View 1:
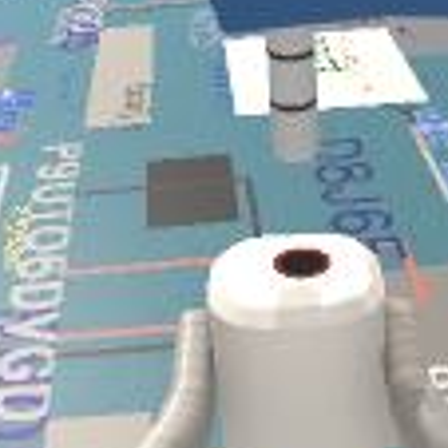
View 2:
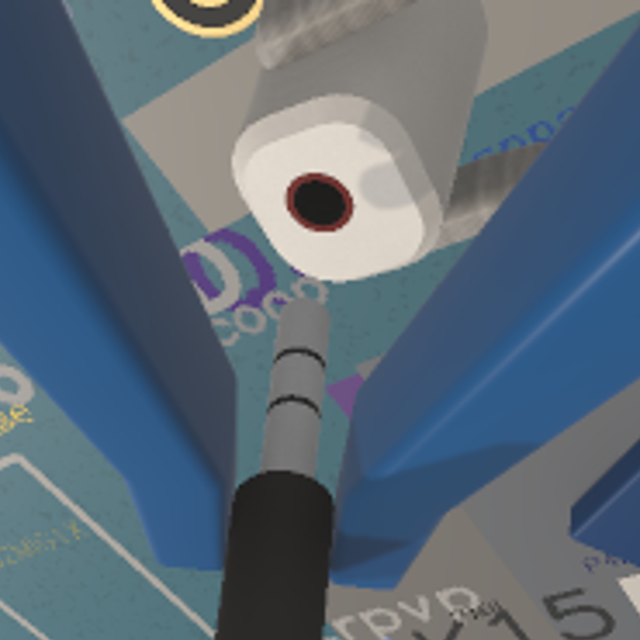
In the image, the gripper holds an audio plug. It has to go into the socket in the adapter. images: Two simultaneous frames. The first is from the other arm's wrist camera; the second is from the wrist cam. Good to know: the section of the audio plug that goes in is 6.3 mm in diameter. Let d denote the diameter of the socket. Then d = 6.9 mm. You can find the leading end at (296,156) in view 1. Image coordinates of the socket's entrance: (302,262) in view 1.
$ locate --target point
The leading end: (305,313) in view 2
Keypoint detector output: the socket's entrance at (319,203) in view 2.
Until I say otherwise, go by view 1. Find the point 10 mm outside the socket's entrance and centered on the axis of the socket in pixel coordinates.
(299,204)

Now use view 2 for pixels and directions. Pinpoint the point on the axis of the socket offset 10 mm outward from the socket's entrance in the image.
(302,262)

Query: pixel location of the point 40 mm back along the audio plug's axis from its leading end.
(275,578)

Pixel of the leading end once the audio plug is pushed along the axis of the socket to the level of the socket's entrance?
(337,198)

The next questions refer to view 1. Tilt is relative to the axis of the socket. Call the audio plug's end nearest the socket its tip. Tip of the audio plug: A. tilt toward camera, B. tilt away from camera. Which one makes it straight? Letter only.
A

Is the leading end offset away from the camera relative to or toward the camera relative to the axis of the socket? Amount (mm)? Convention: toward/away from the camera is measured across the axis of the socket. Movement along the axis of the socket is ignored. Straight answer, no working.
Toward, 2.6 mm

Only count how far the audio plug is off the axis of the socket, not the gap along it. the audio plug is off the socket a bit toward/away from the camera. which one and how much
toward, 2.6 mm

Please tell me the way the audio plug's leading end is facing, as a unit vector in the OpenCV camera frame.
[0.05, 0.81, 0.59]

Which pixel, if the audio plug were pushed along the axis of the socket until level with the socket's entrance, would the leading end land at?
(301,271)

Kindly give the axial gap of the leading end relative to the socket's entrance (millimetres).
19.0 mm

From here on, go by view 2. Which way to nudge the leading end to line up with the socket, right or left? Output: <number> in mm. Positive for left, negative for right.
2.1

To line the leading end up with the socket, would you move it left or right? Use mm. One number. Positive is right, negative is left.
-2.1
